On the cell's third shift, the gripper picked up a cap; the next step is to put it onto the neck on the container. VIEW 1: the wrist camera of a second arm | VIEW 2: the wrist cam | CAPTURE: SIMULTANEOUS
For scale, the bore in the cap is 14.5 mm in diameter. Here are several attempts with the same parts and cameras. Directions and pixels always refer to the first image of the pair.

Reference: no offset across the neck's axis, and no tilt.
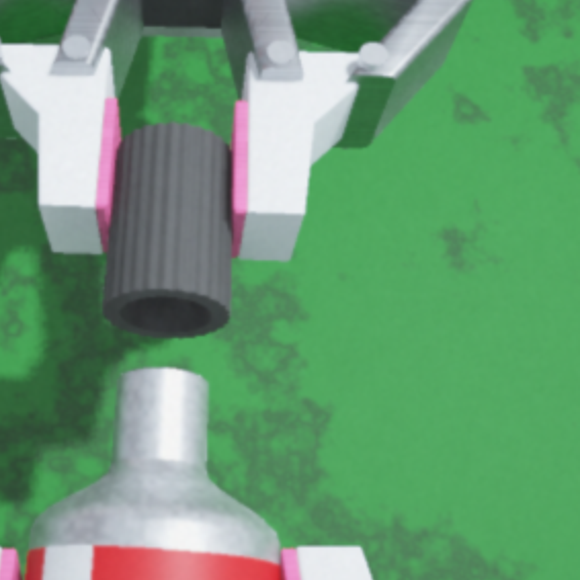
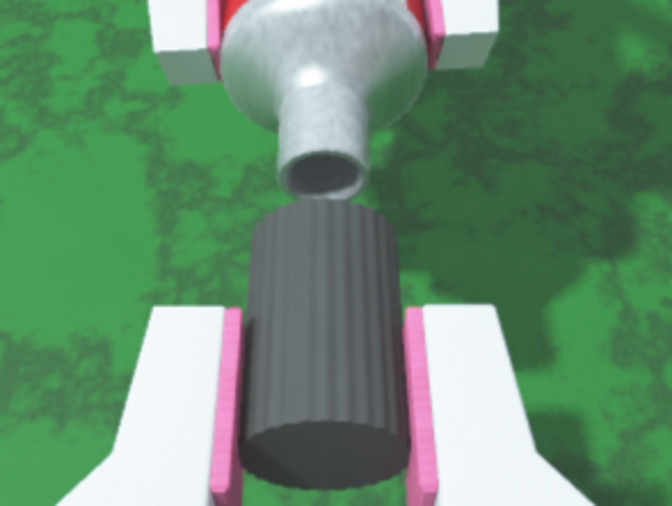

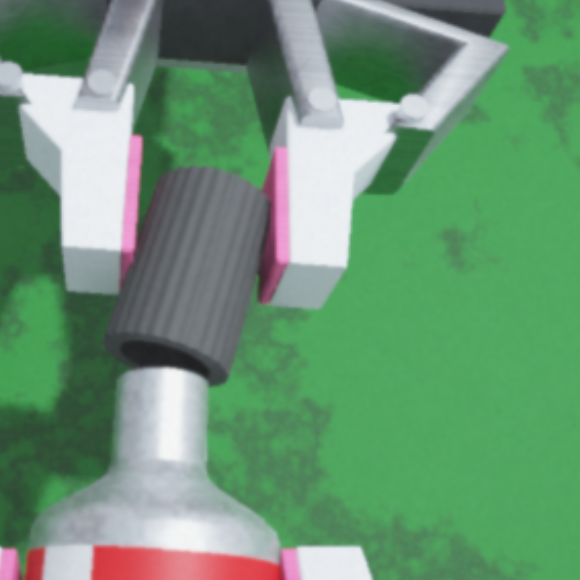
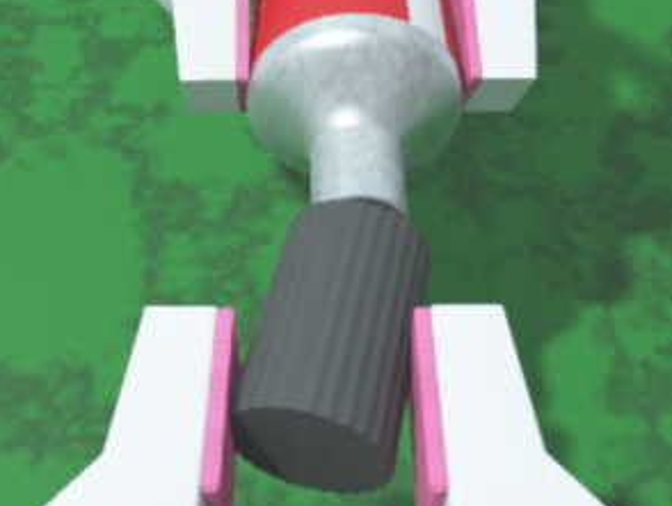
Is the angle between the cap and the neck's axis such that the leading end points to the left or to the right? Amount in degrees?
left, 14 degrees
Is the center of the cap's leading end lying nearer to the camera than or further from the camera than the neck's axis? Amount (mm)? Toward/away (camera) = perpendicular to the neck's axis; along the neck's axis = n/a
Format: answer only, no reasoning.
0.0 mm
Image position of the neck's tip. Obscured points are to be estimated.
(162, 382)
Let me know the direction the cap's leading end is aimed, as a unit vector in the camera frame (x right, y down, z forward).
[-0.29, 0.89, -0.36]

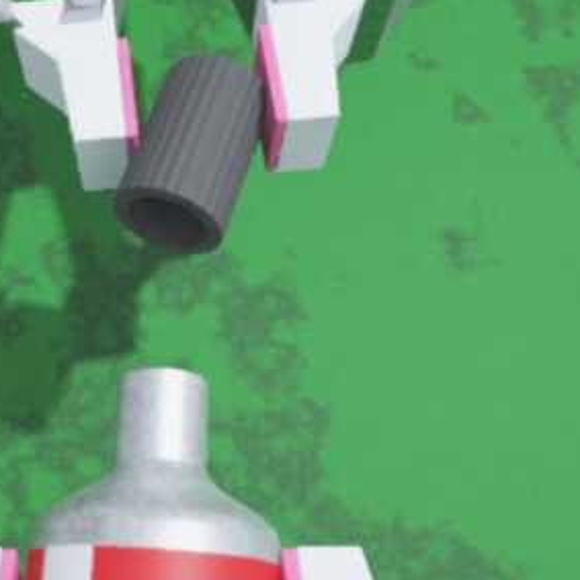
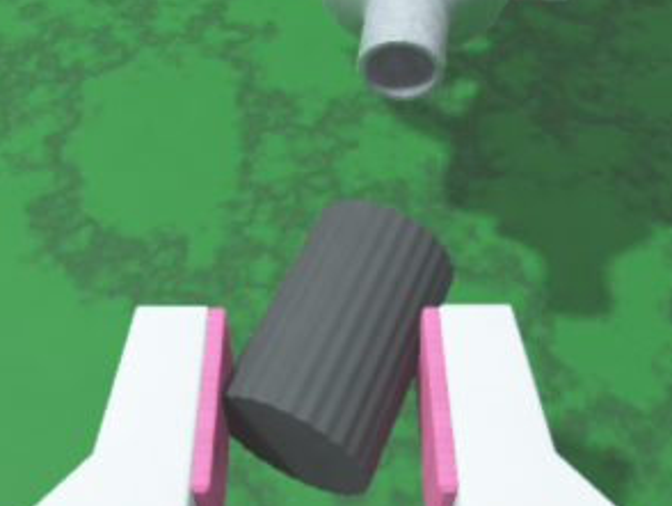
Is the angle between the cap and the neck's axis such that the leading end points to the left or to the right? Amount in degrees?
left, 16 degrees
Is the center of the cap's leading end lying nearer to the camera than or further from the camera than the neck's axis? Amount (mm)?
further, 4.4 mm
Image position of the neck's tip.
(162, 382)
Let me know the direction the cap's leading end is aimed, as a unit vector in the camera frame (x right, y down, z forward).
[-0.34, 0.87, -0.37]

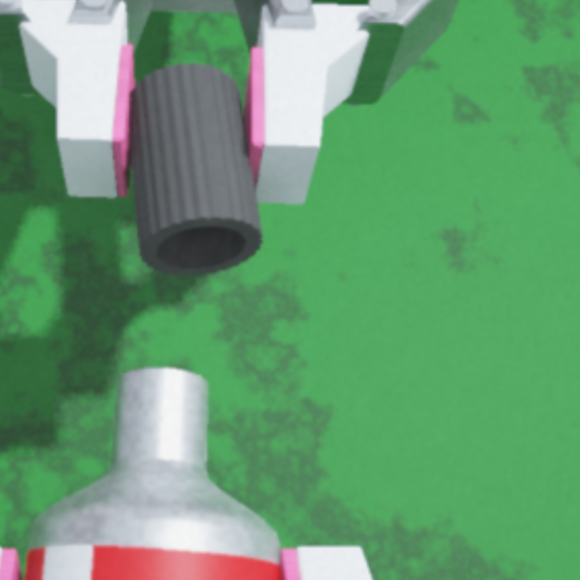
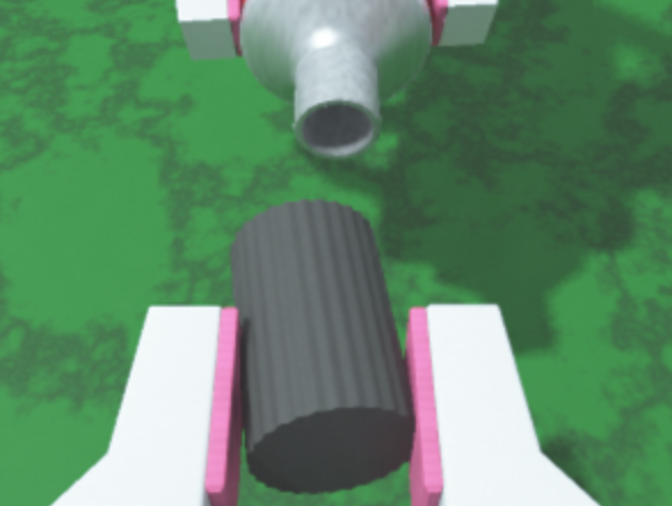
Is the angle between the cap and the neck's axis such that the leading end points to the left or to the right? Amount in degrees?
right, 8 degrees
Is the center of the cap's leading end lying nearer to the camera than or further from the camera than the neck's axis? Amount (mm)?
nearer, 0.1 mm
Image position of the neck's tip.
(162, 382)
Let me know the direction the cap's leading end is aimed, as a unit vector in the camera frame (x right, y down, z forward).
[0.09, 0.92, -0.38]

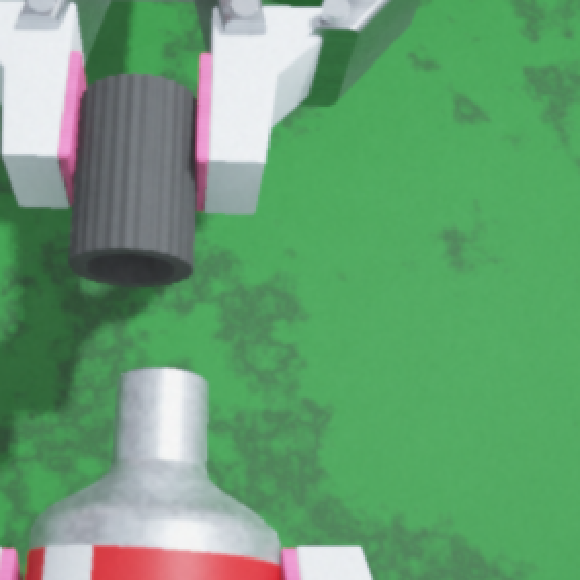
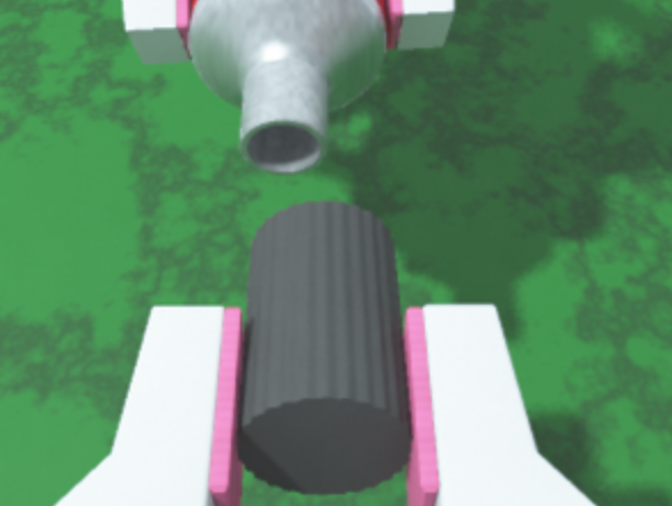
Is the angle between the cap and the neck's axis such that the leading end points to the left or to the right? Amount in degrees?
right, 1 degree
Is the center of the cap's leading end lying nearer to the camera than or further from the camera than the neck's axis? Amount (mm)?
further, 0.2 mm
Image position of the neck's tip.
(162, 382)
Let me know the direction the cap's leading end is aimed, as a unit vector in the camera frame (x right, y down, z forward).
[-0.04, 0.97, -0.25]
